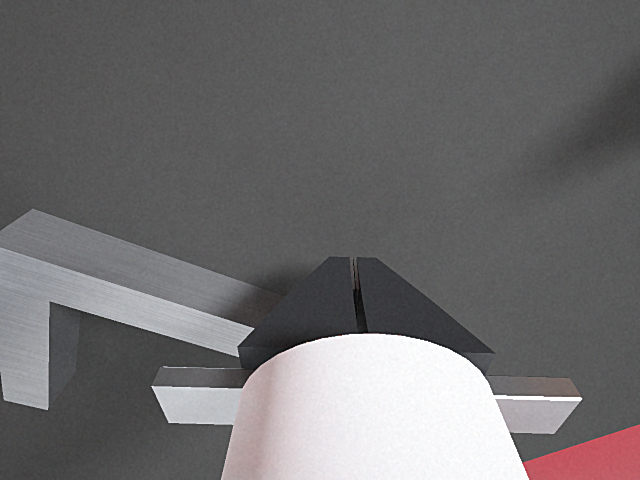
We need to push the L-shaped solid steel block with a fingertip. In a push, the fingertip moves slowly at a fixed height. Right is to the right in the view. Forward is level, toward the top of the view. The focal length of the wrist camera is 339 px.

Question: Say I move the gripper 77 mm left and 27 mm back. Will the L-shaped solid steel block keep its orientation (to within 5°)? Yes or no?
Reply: No
